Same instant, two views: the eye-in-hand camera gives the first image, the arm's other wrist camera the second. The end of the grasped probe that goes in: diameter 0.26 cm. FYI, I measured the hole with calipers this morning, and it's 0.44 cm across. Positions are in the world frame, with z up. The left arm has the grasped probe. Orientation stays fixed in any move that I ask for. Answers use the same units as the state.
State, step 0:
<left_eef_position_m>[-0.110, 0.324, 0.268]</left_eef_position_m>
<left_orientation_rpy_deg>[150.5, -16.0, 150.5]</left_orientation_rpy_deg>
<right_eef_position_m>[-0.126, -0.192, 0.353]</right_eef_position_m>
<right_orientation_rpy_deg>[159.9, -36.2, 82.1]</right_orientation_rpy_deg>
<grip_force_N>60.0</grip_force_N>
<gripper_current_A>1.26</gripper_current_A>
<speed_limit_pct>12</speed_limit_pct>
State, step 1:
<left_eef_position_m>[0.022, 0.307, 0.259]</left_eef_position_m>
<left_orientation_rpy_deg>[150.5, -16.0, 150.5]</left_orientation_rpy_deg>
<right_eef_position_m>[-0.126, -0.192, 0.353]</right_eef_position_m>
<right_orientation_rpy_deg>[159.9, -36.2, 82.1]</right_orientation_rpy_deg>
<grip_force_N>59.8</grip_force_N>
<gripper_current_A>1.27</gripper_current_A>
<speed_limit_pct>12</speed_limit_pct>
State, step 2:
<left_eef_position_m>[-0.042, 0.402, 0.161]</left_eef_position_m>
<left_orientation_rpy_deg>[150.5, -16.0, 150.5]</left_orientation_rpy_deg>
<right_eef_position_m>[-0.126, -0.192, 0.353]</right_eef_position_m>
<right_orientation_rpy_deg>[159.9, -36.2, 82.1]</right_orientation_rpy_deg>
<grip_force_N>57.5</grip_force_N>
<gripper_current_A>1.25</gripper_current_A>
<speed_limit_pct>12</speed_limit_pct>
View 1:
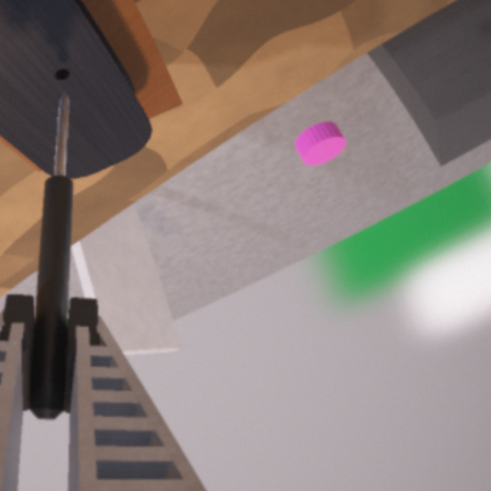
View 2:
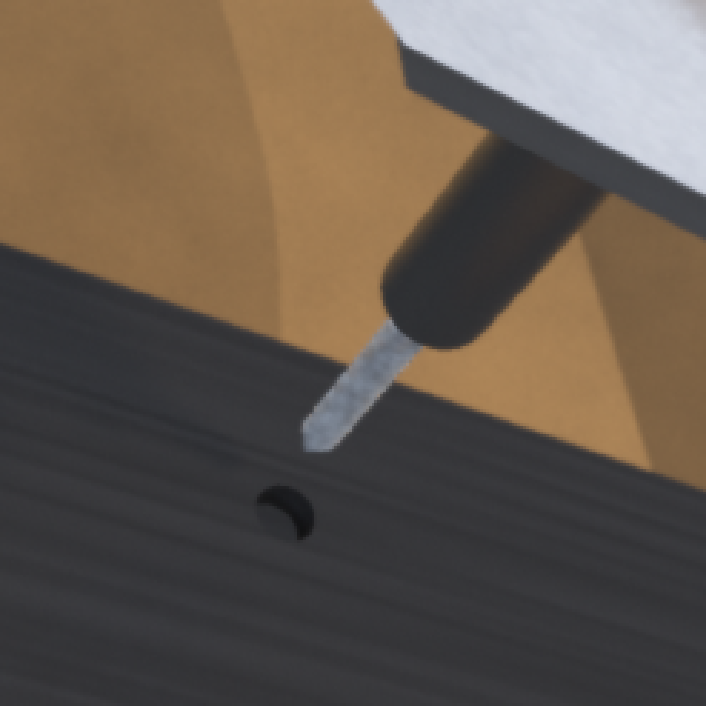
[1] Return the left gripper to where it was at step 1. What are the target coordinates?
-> [0.022, 0.307, 0.259]
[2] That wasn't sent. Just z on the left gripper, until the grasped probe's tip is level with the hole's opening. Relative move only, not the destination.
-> [0.000, 0.000, -0.008]
